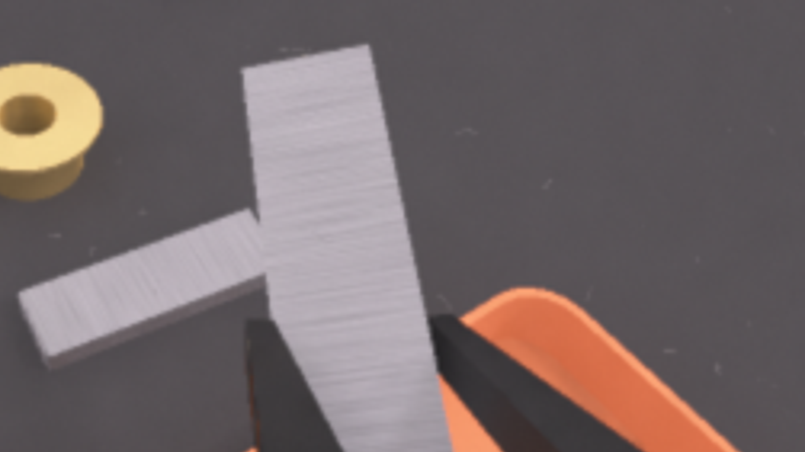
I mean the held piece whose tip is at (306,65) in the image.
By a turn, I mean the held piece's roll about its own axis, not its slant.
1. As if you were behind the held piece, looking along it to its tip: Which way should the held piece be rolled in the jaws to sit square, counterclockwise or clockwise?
Clockwise
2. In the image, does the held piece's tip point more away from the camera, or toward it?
Away
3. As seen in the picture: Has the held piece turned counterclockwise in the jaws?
Yes
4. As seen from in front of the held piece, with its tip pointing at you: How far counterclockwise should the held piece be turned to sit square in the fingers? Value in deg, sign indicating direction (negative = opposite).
16
